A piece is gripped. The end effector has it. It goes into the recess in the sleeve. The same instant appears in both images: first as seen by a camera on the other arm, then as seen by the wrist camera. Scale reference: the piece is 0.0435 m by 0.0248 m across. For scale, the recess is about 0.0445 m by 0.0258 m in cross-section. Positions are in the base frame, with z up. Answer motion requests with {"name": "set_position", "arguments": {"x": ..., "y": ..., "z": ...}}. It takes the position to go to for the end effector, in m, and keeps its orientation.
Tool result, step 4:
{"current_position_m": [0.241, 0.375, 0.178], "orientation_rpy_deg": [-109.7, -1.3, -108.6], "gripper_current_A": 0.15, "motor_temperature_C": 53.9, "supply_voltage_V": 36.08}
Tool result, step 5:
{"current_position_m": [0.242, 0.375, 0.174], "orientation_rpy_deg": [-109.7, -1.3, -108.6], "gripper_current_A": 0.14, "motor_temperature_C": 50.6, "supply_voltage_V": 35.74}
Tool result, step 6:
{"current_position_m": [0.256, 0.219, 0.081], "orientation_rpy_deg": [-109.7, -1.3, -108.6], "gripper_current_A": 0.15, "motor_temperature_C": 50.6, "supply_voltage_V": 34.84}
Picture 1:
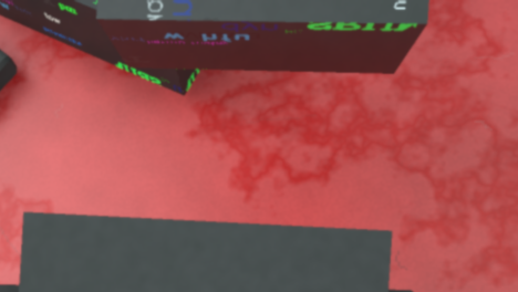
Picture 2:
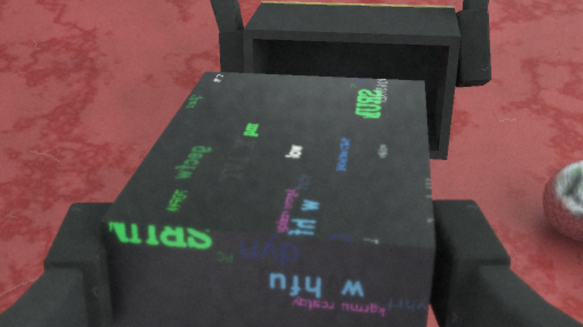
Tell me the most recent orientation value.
[-109.7, -1.3, -108.6]
